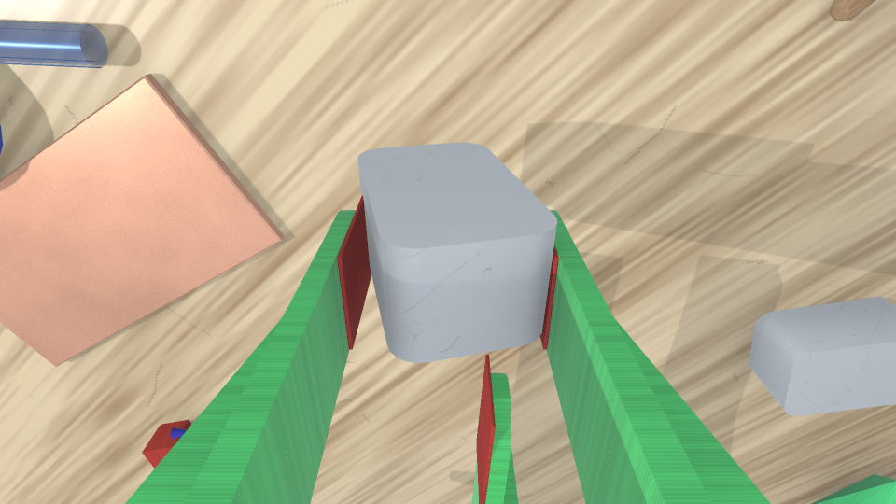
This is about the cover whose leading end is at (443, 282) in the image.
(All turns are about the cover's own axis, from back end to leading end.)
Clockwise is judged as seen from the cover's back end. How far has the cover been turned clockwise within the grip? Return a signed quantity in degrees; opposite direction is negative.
-14.4

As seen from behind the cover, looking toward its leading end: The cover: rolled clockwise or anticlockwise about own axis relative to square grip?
Anticlockwise
